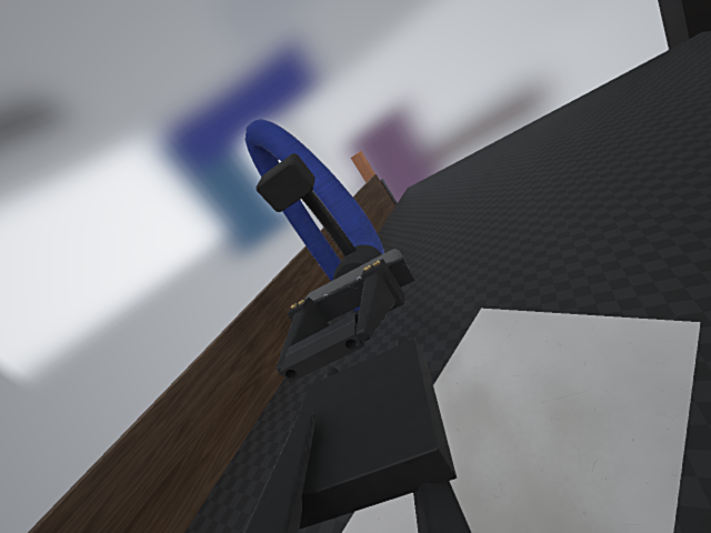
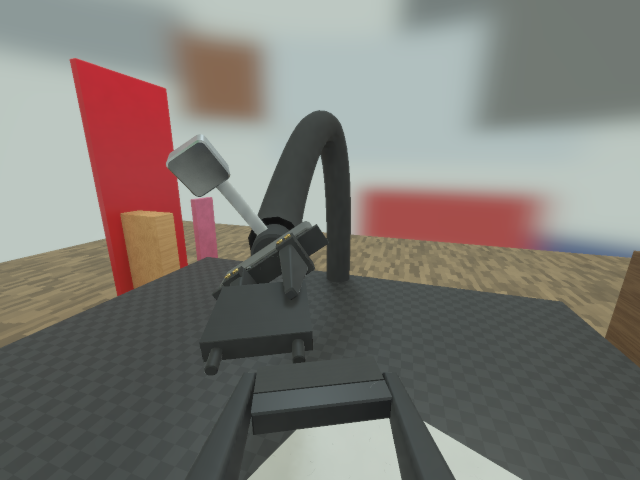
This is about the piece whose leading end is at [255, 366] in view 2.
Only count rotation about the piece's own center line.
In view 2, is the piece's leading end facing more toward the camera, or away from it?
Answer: toward

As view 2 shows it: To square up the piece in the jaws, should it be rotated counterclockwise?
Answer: yes
